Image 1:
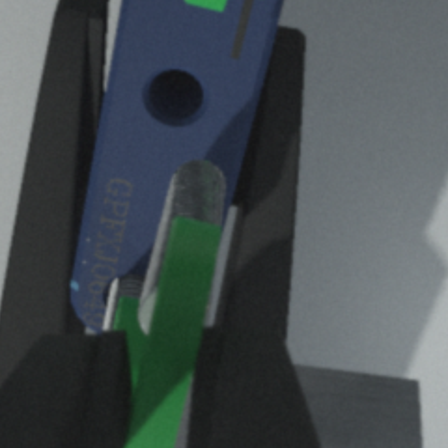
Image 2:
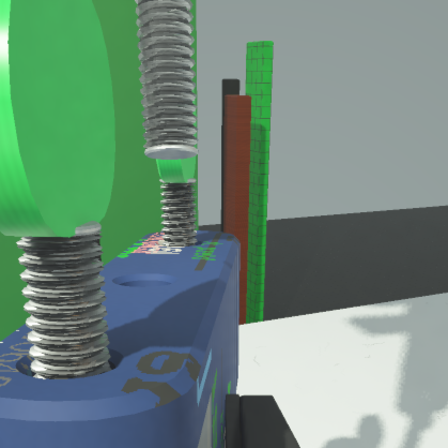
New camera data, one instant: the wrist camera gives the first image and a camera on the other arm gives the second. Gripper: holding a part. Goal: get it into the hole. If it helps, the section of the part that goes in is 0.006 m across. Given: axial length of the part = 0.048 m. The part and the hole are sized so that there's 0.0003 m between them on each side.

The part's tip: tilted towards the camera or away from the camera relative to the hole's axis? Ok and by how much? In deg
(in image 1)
11.2 deg away
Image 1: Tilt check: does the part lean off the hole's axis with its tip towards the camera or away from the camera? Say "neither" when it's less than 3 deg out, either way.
away
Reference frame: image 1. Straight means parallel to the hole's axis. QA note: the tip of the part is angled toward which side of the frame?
Right
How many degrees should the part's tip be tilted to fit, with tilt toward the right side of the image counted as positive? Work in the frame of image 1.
-2.1°
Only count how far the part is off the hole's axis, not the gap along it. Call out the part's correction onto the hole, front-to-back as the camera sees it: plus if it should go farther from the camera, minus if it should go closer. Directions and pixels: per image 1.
-3.0 mm
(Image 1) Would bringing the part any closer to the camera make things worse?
No
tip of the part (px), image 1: (198, 183)
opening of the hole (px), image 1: (175, 97)
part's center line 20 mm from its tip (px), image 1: (185, 254)
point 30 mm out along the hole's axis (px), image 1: (156, 235)
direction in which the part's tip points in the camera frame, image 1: [-0.07, -0.42, 0.90]
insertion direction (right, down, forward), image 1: [-0.07, -0.59, 0.80]
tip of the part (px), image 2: (171, 155)
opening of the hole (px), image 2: (145, 279)
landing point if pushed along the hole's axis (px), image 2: (174, 285)
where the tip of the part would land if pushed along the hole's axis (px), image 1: (204, 124)
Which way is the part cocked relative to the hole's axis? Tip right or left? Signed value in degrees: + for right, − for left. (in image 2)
1.2
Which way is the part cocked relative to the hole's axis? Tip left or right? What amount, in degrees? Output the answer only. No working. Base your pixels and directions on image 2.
1.2 deg right
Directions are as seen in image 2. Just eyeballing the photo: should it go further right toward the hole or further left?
It should go further left.
